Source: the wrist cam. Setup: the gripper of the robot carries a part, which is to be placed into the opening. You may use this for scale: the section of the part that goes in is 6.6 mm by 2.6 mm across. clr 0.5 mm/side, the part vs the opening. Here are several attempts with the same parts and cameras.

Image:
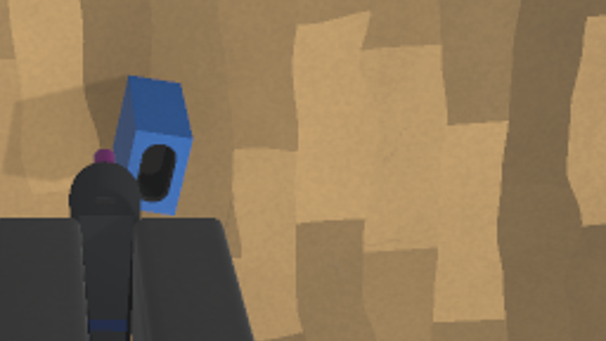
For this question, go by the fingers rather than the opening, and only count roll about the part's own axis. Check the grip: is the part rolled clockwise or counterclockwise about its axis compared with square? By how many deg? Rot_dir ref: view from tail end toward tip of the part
1° counterclockwise
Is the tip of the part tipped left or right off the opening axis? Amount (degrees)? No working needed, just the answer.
2° right
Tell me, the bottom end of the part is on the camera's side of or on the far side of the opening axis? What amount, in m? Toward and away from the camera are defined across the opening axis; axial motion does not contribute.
0.0020 m to the camera's side
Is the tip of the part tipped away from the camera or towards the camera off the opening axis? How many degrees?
0°
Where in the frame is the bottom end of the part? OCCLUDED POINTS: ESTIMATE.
x=104, y=171

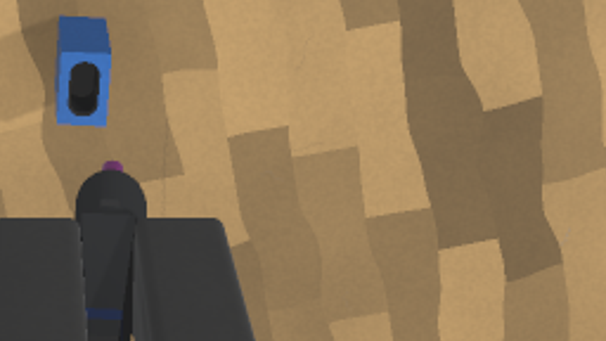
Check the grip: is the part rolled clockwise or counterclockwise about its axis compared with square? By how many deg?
0°
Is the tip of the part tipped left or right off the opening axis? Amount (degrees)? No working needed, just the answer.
5° right
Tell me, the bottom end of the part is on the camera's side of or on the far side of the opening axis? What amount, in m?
0.0022 m to the far side
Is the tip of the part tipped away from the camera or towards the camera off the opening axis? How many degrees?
1° away
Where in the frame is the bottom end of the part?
x=112, y=183

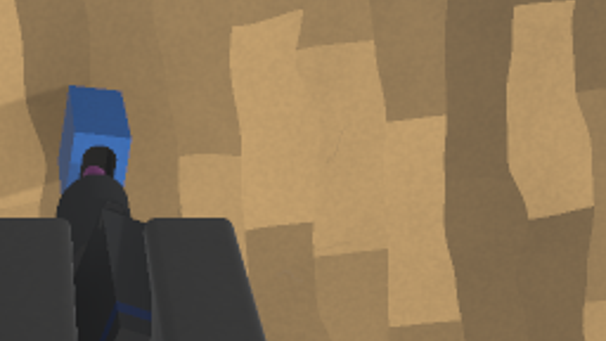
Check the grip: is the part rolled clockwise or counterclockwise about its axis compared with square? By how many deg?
20° clockwise
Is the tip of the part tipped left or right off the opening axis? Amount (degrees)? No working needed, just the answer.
2° left
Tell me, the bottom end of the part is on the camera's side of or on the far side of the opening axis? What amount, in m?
0.0004 m to the far side
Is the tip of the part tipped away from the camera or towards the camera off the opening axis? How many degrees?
2° away
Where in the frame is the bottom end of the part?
x=88, y=189

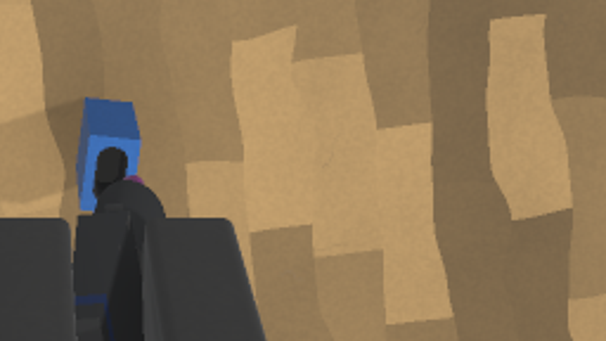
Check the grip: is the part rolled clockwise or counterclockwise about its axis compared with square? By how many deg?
10° counterclockwise
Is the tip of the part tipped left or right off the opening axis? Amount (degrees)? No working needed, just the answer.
11° right
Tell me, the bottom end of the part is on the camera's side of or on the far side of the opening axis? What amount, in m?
0.0041 m to the camera's side
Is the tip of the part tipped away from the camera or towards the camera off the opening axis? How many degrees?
4° away
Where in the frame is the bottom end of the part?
x=136, y=199

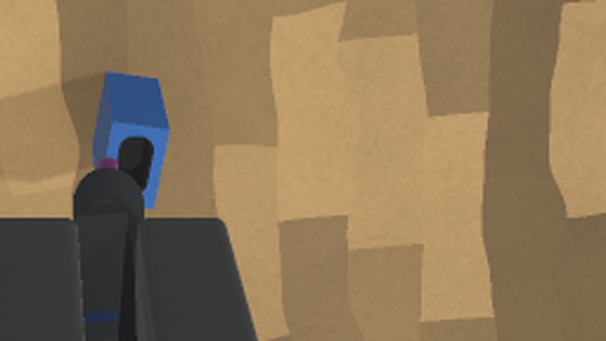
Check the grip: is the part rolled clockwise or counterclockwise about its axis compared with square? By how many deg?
7° counterclockwise
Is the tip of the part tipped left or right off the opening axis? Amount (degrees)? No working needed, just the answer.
4° right
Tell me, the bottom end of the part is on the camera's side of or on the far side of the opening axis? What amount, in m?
0.0011 m to the far side
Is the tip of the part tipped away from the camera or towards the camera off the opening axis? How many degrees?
2° away
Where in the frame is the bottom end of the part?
x=109, y=180

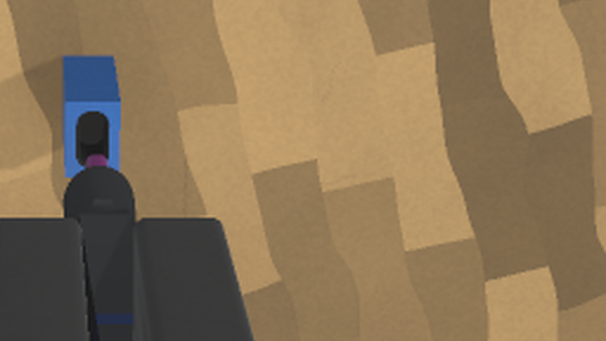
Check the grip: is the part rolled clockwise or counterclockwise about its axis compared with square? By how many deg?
0°
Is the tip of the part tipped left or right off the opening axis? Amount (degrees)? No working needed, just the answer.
0°
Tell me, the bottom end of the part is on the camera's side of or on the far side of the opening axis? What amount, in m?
0.0000 m
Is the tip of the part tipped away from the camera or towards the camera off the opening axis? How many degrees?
0°
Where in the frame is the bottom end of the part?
x=96, y=177

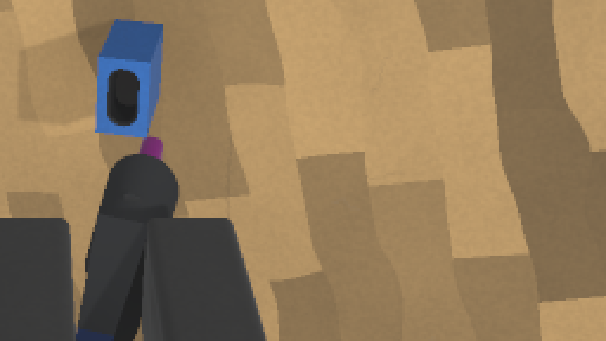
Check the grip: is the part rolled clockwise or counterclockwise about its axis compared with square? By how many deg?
2° clockwise
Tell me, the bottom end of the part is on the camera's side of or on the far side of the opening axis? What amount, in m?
0.0016 m to the camera's side
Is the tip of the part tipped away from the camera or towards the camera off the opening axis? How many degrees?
10° towards
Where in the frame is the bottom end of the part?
x=151, y=158

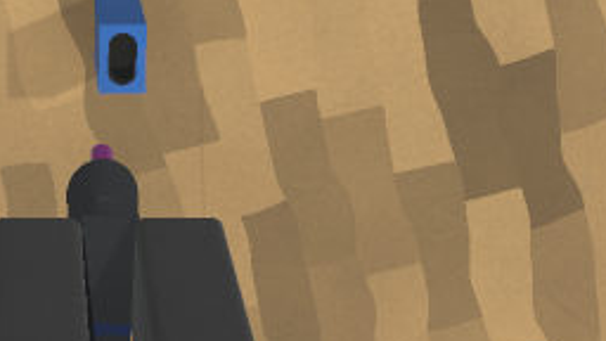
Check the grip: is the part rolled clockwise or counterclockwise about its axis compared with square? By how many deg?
1° clockwise
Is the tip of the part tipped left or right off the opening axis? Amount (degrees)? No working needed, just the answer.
3° right
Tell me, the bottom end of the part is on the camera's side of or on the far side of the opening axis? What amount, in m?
0.0010 m to the camera's side
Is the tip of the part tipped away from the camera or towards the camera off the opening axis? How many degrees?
7° towards
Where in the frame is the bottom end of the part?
x=100, y=166
